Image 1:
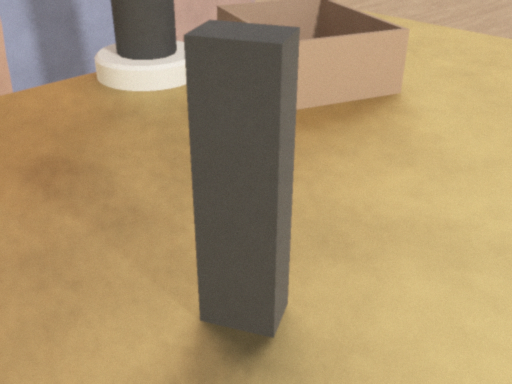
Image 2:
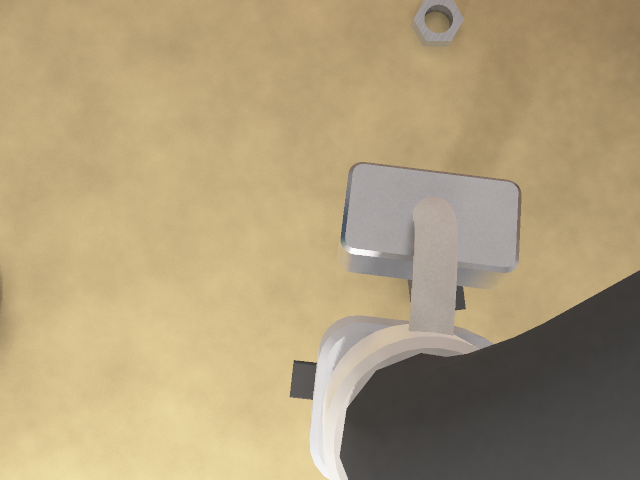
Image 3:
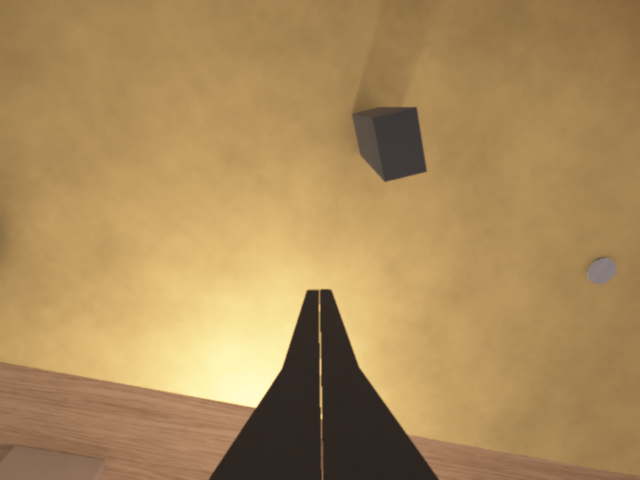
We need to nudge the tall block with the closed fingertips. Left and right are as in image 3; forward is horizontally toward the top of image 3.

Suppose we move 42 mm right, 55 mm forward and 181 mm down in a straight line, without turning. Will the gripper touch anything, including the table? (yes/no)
yes
